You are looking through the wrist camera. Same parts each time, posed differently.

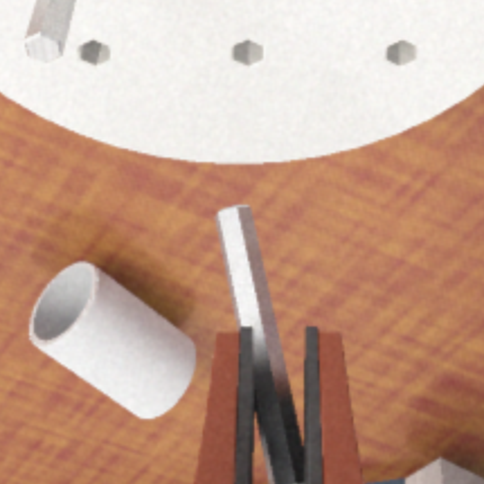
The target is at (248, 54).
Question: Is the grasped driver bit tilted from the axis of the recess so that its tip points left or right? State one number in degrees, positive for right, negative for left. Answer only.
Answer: -14
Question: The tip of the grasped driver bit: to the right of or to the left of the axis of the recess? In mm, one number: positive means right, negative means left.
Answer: -1
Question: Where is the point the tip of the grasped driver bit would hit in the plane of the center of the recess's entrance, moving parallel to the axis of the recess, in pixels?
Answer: (239, 54)

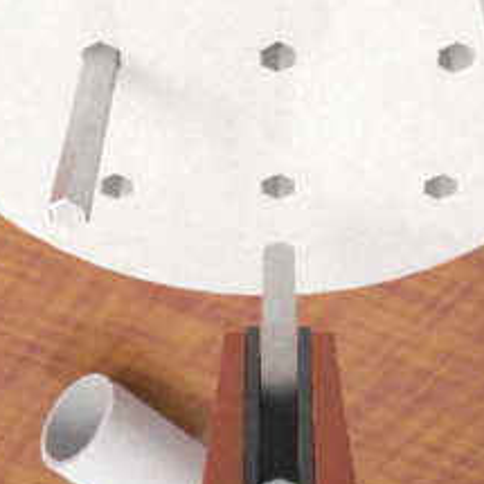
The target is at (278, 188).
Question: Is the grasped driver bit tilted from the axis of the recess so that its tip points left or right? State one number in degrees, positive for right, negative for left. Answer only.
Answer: 0
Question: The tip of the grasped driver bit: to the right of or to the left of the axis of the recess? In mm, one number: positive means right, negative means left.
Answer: 0
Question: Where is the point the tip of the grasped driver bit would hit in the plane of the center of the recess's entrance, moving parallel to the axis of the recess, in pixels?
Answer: (278, 188)

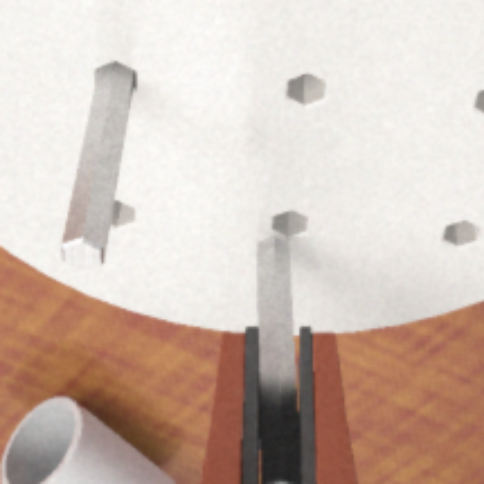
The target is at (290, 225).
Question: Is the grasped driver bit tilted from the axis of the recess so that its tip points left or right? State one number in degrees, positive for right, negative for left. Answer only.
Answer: -2
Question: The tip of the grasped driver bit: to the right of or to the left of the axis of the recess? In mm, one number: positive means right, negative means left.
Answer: -2
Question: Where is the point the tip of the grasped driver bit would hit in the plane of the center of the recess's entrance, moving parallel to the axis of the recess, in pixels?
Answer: (272, 236)

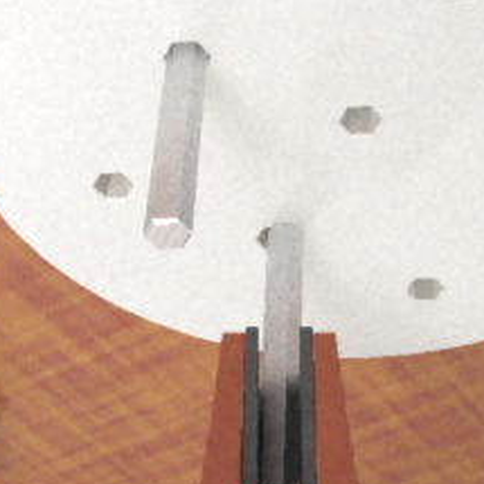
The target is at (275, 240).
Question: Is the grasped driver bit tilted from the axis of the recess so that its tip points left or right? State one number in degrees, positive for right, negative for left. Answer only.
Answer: 2
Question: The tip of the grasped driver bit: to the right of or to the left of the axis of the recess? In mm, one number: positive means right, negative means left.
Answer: 1
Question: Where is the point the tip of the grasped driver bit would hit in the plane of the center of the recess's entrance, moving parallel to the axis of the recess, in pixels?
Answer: (285, 226)

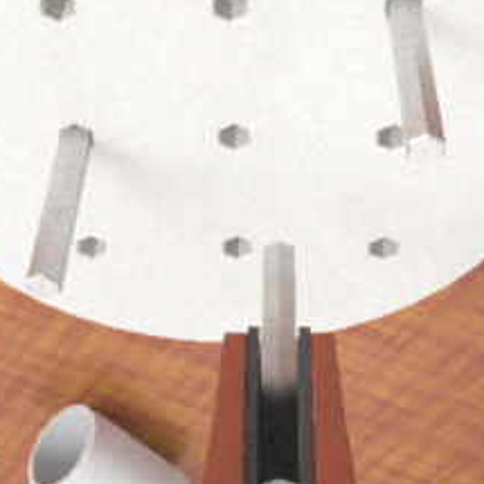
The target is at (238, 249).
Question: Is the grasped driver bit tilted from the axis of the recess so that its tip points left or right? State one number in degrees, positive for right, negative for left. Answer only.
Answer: 0
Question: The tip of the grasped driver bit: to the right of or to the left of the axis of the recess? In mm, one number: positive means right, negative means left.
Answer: 6
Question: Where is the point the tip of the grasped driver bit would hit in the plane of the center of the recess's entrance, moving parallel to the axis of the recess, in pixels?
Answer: (278, 155)

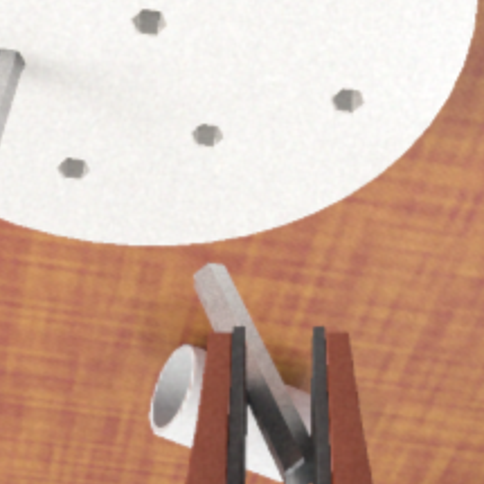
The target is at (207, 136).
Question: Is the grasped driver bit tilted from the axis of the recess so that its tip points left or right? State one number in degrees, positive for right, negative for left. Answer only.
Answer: -21
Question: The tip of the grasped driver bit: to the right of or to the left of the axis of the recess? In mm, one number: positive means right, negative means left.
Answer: 2
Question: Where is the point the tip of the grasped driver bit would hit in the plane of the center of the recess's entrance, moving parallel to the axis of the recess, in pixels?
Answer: (219, 122)

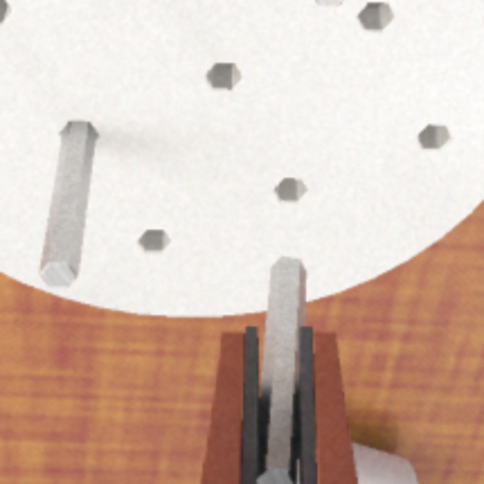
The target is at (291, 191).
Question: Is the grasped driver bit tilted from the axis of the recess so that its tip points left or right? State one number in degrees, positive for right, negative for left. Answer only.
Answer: 6
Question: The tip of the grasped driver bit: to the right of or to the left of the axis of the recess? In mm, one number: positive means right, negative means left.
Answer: -1
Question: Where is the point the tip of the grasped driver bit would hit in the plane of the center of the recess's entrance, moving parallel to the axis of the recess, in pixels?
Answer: (280, 172)

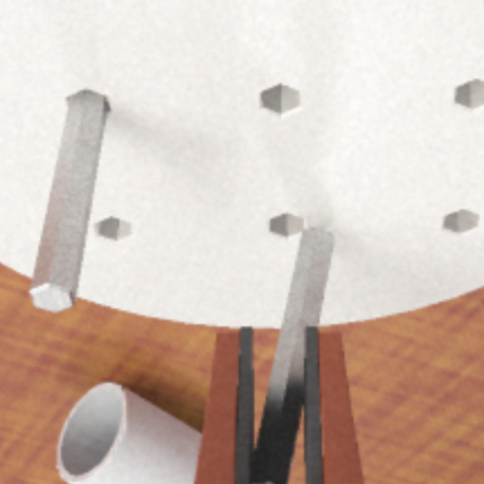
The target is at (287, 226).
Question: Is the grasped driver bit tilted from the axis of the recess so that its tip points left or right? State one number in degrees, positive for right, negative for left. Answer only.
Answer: 12
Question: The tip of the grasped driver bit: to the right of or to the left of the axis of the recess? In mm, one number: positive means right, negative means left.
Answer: 4
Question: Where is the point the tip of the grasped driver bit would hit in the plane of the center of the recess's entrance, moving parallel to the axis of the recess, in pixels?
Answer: (318, 226)
